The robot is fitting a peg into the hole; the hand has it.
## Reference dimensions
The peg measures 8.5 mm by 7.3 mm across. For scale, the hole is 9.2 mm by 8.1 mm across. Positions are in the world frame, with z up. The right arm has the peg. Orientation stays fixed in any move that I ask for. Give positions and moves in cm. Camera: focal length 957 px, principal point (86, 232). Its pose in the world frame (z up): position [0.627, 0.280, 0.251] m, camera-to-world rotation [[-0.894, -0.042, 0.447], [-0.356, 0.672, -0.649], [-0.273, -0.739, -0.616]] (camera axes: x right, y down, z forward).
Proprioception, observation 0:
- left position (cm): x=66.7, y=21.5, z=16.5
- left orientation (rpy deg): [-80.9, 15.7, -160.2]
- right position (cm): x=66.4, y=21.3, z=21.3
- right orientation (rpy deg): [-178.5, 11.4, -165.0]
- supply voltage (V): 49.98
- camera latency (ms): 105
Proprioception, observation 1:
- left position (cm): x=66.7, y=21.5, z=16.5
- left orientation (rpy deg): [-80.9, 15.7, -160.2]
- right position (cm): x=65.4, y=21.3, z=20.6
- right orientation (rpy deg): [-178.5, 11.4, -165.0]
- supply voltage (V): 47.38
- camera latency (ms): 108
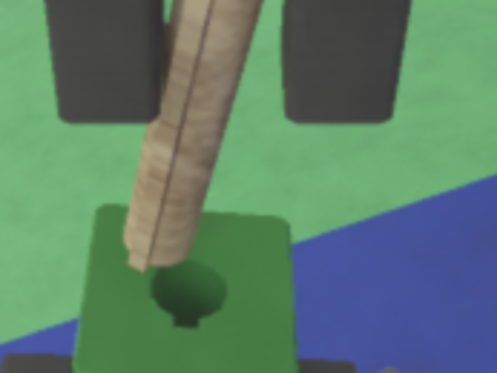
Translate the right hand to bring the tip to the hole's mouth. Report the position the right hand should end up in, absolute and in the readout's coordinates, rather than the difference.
x=65.0, y=21.6, z=20.2
